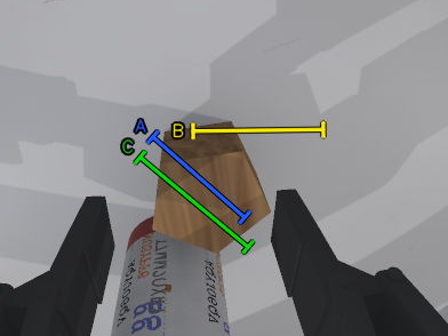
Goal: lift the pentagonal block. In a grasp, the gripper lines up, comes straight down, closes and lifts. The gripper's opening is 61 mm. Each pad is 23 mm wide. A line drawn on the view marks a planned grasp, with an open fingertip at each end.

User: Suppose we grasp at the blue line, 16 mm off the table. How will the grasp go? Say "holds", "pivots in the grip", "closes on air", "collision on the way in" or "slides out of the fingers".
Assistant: holds
